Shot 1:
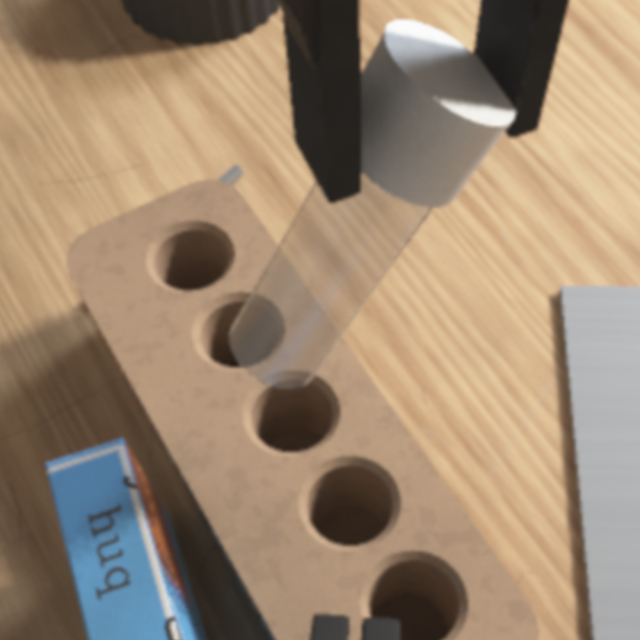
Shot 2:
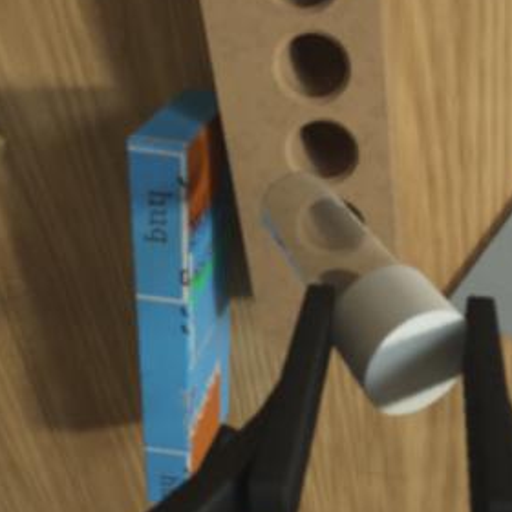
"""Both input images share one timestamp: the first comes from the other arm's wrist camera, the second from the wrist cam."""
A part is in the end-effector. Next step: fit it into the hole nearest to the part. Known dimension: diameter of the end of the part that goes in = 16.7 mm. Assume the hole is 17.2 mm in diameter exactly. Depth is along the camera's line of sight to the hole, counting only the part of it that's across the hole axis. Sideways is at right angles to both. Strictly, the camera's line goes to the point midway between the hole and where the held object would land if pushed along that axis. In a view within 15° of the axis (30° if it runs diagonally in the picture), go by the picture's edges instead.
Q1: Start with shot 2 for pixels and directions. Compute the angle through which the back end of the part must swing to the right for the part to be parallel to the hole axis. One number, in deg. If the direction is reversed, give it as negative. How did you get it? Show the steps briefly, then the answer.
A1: Tip at x=293, y=203
50 mm back along its center line: x=396, y=332
If it were straight, that would be at x=233, y=347
The difference has a component of 146.9 px to the right
At about 5.99 px/mm, that's 146.9 / 5.99 = 24.5 mm
Its back end leans asin(24.5 / 50) = 29° that way, so its tip points to the left
Final answer: -29
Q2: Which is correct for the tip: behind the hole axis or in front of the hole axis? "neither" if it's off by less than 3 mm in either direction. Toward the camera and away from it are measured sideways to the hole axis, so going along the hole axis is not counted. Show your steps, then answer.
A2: Shot 2: tip at x=293, y=203, hole at x=321, y=152
Shot 1: tip at x=271, y=354, hole at x=291, y=412
Let g be the gap along the axis, d the offset away from shot 2's camera, and s the offset to the right in shot 2
s ≈ -1.7 mm
In shot 2 it looks 13.3 mm out along the axis: 0.42 g + 0.91 d + 0.01 s = 13.3
In shot 1 it looks 10.7 mm out along the axis: 0.46 g - 0.88 d - 0.08 s = 10.7
Solving: g = 27.1 mm, d = 2.1 mm
Final answer: neither
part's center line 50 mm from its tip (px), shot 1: x=417, y=125
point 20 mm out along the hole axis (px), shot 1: x=283, y=362
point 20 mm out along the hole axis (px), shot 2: x=308, y=185
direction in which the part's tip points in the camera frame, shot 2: [-0.48, -0.40, 0.78]
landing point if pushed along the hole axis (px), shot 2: x=313, y=156
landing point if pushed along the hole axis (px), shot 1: x=284, y=422
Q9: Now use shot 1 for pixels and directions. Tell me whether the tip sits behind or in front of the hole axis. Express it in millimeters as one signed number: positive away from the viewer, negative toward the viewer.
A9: -2.0
